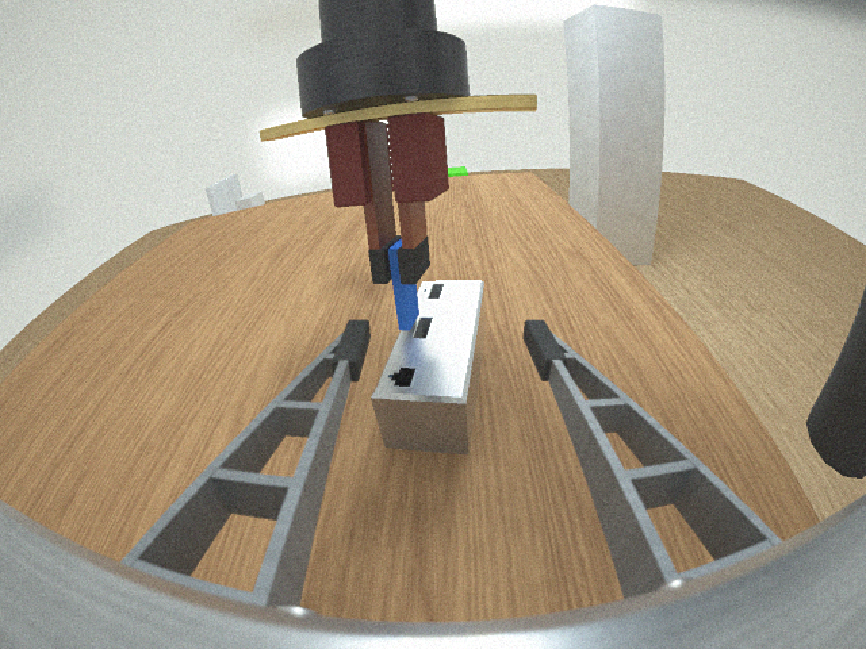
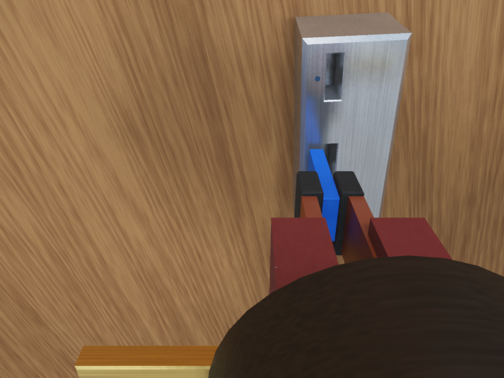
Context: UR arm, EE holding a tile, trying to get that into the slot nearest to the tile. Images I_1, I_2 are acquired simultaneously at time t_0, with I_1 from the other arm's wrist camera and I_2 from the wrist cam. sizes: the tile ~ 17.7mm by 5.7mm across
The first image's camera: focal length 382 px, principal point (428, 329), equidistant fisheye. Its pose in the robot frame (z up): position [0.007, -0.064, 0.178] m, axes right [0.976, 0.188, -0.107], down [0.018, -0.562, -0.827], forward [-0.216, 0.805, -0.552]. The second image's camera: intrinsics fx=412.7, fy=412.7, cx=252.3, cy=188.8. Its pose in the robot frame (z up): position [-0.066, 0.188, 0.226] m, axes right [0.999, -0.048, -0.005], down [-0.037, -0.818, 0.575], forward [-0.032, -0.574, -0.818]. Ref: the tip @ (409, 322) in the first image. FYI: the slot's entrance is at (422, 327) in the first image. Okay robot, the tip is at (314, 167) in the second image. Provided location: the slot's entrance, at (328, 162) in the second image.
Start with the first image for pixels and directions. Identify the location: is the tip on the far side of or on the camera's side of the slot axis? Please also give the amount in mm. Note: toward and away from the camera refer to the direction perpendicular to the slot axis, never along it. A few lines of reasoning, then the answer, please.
The first image: tip at (409, 322), slot at (422, 327)
The second image: tip at (314, 167), slot at (328, 162)
Let g be the gap along the axis, d the offset away from the first image's camera, and s the offset to the right in the first image
s ≈ -6.2 mm
In the first image it looks 3.5 mm out along the axis: 0.84 g + 0.55 d + 0.01 s = 3.5
In the second image it looks 0.3 mm out along the axis: 0.54 g - 0.84 d - 0.01 s = 0.3
Solving: g = 3.1 mm, d = 1.7 mm
Answer: Far side, 1.7 mm

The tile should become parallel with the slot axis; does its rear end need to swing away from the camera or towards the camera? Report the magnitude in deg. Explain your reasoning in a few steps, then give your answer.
Tip at (409, 322)
30 mm back along its center line: (402, 266)
If it were straight, that would be at (401, 268)
The difference has a component of 2.3 px away from the camera
At about 0.85 px/mm, that's 2.3 / 0.85 = 2.7 mm
Its rear end leans asin(2.7 / 30) = 5° that way, so its tip points towards the camera
Answer: Towards, 5°

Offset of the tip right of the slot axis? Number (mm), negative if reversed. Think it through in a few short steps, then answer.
Tip at (409, 322), slot at (422, 327)
Gap along the axis ≈ 3.1 mm
Pushed straight in, it lands at (410, 327)
Its miss has a component of 12.2 px left
Scale that way ≈ 1.96 px/mm
Offset = 12.2 / 1.96 = 6.2 mm
Answer: -6.2

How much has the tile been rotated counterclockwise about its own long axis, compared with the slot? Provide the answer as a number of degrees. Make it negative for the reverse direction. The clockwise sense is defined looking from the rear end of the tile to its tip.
-3

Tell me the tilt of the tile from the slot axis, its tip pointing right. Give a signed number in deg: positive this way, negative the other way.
-2

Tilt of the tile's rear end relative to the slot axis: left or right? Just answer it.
Right

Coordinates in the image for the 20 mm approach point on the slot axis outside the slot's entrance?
(418, 292)

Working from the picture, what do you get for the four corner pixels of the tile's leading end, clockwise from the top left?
(409, 314), (419, 314), (410, 330), (399, 330)

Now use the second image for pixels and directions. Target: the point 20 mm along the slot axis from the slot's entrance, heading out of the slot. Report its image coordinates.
(335, 189)

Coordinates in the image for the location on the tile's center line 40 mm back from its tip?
(328, 219)

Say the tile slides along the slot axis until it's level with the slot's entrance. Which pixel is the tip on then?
(313, 163)
